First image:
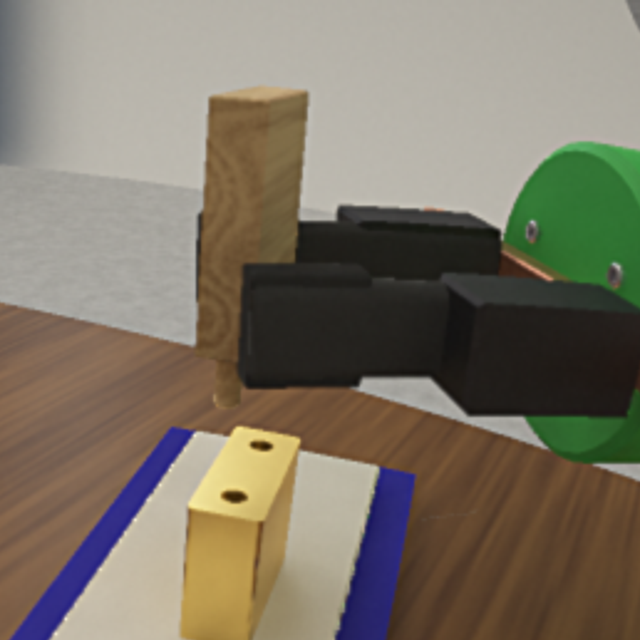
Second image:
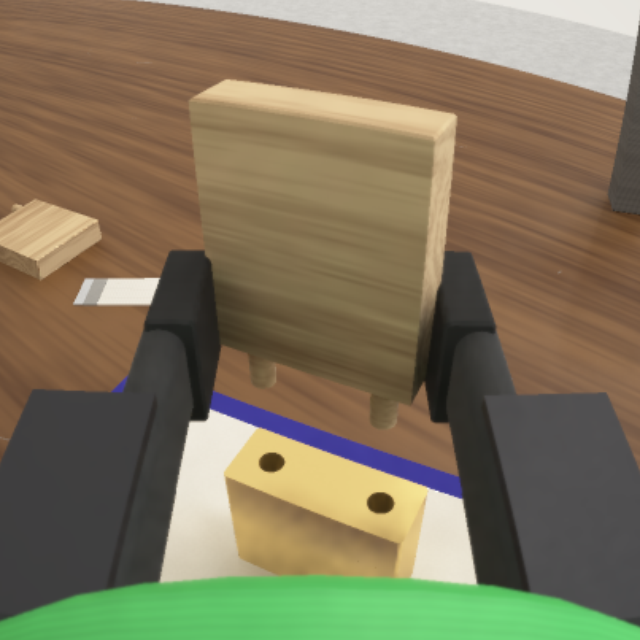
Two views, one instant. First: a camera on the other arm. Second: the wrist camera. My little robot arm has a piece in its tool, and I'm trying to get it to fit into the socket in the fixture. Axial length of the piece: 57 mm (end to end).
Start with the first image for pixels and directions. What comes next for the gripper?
Move the piece 2.9 mm right and 1.3 mm away from the camera. Then slide it straight in.
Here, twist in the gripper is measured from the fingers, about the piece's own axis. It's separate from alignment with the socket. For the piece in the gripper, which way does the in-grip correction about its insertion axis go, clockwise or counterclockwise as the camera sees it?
counterclockwise
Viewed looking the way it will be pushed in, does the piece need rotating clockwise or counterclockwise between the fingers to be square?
counterclockwise
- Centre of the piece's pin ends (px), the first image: [242, 382]
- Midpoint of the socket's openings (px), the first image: [248, 469]
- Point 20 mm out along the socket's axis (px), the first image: [257, 381]
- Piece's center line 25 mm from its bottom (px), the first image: [252, 260]
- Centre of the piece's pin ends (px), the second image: [321, 401]
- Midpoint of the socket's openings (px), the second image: [324, 482]
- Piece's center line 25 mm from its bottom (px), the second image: [320, 291]
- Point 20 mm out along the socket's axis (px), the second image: [324, 414]
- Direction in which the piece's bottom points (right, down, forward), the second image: [0.01, 0.80, 0.60]
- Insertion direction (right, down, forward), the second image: [0.01, 0.80, 0.60]
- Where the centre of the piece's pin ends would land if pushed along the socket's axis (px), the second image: [322, 470]
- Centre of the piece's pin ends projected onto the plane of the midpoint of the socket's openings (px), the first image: [234, 471]
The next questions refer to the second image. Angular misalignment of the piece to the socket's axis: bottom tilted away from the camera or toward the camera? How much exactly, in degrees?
0°
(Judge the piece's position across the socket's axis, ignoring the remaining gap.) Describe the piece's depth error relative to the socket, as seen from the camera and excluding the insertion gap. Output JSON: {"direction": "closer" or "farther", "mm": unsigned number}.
{"direction": "farther", "mm": 3.2}
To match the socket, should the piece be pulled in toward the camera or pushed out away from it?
Pulled in
